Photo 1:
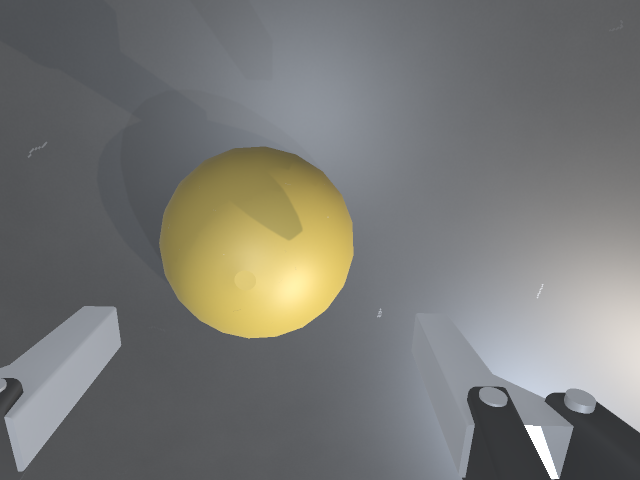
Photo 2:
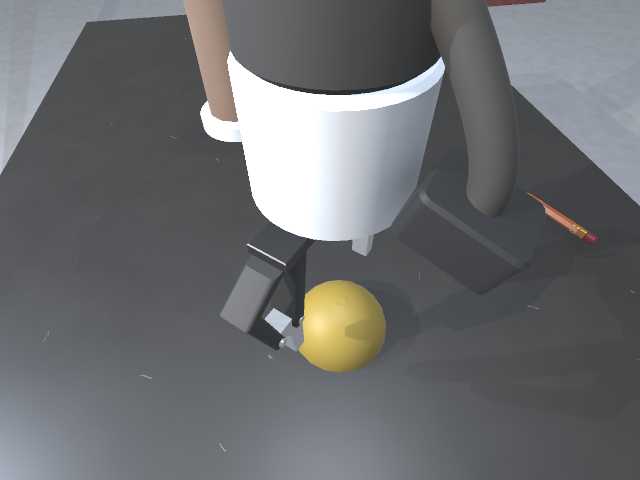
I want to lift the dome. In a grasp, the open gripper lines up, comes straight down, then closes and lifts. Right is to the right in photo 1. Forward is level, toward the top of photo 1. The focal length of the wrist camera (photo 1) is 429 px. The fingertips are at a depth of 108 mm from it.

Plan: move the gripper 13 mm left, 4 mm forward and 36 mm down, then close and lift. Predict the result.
It slips out of the fingers as they lift.

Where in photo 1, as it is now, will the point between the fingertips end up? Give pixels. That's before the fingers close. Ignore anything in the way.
(238, 262)

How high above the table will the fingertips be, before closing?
22 mm

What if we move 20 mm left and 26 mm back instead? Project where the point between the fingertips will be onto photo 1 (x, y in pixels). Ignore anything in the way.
(198, 415)

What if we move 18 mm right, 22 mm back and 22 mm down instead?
(334, 353)

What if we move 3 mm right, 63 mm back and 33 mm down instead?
(291, 432)

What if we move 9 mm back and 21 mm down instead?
(275, 320)

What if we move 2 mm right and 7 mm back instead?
(274, 353)

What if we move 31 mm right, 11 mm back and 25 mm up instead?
(409, 439)

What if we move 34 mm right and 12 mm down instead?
(393, 307)
